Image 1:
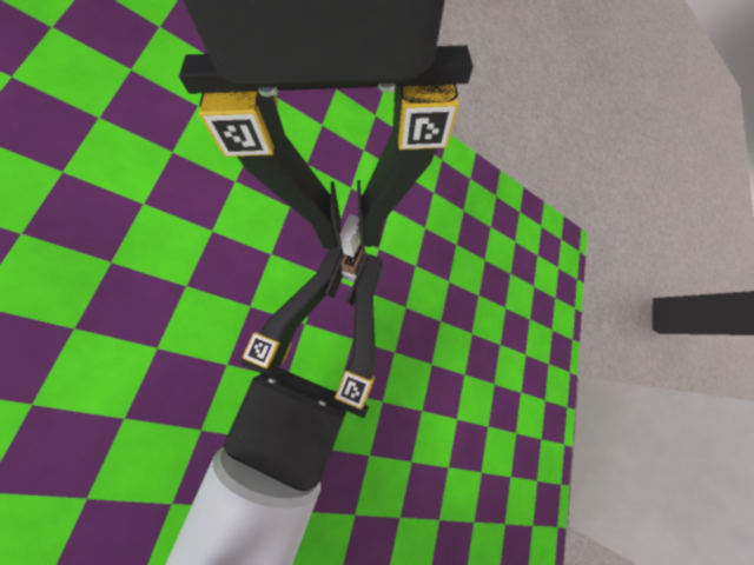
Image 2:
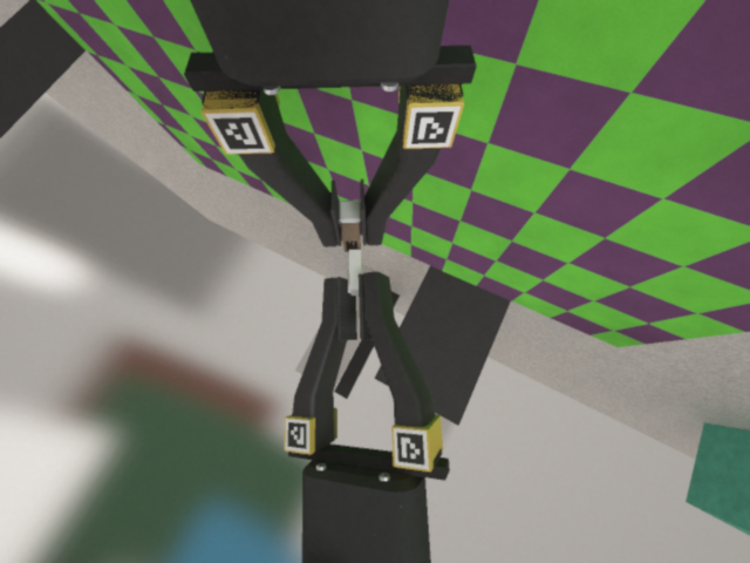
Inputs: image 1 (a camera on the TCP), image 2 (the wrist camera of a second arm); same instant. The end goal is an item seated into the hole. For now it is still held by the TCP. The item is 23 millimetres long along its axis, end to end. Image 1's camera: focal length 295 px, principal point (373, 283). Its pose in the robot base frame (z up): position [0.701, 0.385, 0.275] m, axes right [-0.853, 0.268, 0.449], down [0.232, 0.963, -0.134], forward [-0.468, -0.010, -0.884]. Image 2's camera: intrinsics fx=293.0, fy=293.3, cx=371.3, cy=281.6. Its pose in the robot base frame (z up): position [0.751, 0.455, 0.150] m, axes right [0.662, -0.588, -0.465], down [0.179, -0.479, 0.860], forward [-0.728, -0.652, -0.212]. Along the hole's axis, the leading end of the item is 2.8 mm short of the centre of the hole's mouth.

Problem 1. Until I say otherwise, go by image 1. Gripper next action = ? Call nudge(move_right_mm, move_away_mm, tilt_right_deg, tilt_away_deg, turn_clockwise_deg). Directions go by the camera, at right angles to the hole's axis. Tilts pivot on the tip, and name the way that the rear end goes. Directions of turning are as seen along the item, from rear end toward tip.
nudge(-1.3, -5.4, 0, 0, 1)
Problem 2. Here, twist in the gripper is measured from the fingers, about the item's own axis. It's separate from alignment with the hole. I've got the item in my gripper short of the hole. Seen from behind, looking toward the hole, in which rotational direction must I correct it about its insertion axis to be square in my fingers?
Counter-clockwise
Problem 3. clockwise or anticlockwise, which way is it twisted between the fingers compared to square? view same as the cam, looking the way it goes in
clockwise
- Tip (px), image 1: (353, 245)
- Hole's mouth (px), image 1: (353, 255)
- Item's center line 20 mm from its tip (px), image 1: (350, 230)
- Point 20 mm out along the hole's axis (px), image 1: (350, 240)
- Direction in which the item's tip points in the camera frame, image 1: [0.02, 0.34, 0.94]
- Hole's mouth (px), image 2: (351, 246)
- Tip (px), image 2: (355, 254)
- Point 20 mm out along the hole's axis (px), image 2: (352, 280)
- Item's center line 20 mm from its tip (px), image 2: (356, 287)
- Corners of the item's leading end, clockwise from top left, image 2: (349, 249), (360, 249), (361, 258), (351, 258)
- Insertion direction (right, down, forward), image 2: [-0.04, -0.97, 0.25]
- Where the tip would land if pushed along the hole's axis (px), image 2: (355, 249)
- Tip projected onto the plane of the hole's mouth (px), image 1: (353, 247)
